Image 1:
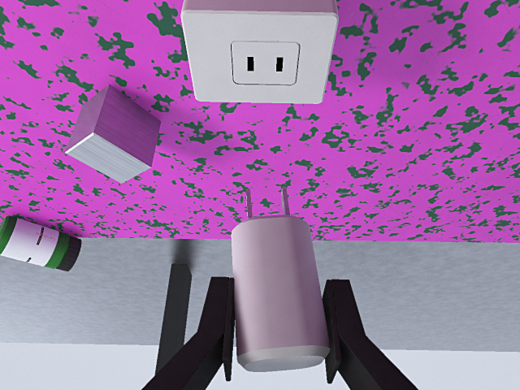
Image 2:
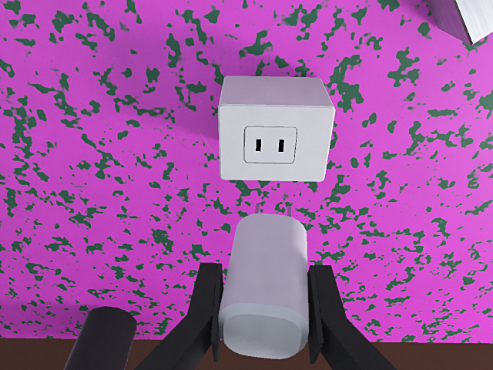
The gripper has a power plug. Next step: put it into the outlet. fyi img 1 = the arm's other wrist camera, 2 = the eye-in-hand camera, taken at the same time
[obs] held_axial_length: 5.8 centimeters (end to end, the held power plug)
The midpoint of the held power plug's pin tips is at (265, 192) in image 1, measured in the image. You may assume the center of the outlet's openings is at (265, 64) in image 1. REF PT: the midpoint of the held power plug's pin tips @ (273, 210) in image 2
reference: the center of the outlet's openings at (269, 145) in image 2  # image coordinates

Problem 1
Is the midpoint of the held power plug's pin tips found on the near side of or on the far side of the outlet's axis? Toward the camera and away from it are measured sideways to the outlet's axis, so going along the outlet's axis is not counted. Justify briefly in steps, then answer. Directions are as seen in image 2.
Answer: Image 2: tip at (273, 210), outlet at (269, 145)
Image 1: tip at (265, 192), outlet at (265, 64)
Let g be the gap along the axis, d the offset away from image 2's camera, and s the offset to the right in image 2
s ≈ -0.7 mm
In image 2 it looks 26.2 mm out along the axis: 0.48 g + 0.88 d = 26.2
In image 1 it looks 43.6 mm out along the axis: 0.63 g - 0.77 d + 0.09 s = 43.6
Solving: g = 63.4 mm, d = -4.8 mm
Answer: near side
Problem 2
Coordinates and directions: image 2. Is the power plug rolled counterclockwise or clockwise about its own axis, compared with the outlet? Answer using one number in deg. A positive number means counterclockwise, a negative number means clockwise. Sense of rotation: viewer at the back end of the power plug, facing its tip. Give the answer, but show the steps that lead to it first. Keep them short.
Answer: Across its tip, its midline runs from (255, 208) to (290, 211)
Matched to the outlet, that would run from (255, 208) to (290, 211)
So it's rolled about 0°
Answer: 0
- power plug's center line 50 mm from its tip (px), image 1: (281, 336)
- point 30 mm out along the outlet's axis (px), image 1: (264, 114)
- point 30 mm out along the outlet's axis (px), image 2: (272, 174)
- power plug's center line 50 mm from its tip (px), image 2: (263, 314)
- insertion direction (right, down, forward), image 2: [0.02, -0.57, 0.82]
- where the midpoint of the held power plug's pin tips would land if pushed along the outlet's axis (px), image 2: (268, 138)
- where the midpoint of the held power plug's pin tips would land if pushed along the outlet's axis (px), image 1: (267, 72)
